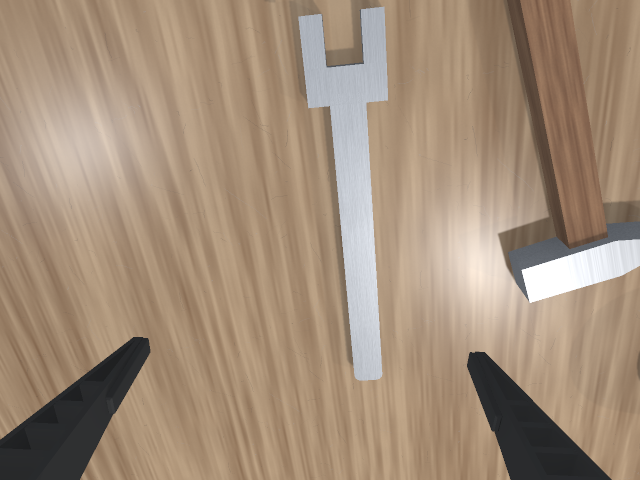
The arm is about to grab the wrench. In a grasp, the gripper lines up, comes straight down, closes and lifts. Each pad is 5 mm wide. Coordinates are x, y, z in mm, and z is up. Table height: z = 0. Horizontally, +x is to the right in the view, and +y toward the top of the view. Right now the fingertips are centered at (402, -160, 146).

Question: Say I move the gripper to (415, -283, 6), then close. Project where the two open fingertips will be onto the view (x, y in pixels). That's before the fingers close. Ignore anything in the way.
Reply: (276, 365) and (409, 371)

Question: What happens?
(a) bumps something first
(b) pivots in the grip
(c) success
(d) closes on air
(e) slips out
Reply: b

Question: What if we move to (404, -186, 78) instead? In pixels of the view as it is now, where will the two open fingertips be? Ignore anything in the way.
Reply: (220, 296) and (423, 305)

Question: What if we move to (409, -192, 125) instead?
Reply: (206, 381) and (459, 393)

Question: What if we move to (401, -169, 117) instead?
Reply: (183, 312) and (440, 323)

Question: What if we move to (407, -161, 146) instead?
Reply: (169, 348) and (486, 362)
